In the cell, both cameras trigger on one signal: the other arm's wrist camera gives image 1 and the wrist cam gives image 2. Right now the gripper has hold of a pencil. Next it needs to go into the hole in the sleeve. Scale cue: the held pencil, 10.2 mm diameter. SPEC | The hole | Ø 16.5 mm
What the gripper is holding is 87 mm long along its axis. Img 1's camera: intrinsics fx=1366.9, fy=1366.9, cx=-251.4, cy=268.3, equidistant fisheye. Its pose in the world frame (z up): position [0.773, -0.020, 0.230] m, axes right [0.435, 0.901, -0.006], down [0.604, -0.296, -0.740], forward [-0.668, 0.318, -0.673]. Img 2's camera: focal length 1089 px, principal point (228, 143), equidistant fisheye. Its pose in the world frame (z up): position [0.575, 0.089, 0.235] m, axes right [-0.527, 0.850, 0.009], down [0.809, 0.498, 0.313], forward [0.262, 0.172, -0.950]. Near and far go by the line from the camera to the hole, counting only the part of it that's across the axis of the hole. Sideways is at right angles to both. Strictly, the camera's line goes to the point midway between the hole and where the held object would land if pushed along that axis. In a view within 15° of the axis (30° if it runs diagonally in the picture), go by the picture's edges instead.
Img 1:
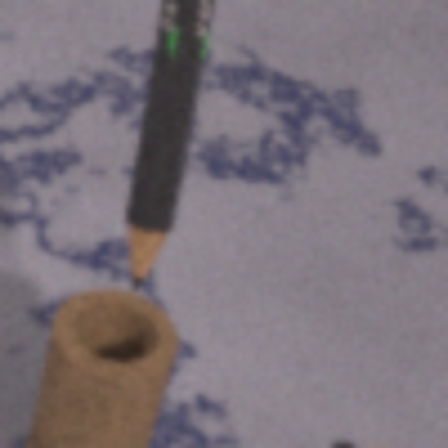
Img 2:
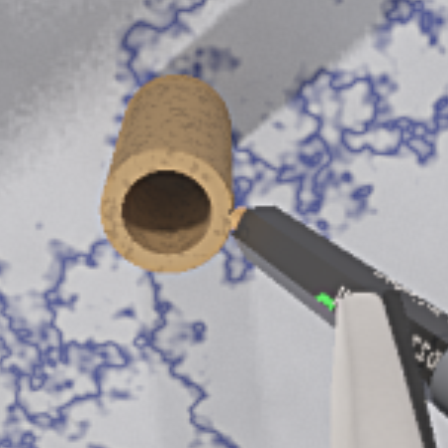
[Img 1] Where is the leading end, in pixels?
(136, 290)
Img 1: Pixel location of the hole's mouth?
(116, 331)
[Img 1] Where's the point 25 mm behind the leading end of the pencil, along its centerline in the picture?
(159, 168)
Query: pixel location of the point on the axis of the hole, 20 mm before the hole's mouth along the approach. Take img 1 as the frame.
(135, 251)
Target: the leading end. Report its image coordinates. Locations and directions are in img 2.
(231, 211)
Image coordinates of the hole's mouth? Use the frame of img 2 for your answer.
(166, 212)
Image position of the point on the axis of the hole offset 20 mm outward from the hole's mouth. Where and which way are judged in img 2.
(161, 258)
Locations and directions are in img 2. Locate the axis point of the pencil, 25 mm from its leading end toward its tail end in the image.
(286, 250)
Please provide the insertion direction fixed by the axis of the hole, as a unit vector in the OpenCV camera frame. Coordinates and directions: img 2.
[-0.01, -0.31, 0.95]
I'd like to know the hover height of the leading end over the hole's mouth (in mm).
1.0
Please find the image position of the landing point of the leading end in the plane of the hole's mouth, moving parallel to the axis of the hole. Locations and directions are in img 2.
(231, 209)
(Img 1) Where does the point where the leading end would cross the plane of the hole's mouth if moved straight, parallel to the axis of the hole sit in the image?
(135, 293)
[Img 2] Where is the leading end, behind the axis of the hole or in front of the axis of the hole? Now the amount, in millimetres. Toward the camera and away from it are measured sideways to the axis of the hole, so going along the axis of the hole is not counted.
1.2 mm in front
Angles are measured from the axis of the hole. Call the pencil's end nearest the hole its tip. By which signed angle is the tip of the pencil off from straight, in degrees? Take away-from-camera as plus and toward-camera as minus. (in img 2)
+8°
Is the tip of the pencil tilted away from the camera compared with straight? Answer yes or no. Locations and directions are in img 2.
yes
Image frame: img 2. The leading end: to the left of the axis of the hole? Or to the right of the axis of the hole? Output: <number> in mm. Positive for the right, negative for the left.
11.7
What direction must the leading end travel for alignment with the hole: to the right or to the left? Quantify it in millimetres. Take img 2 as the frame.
11.7 mm left
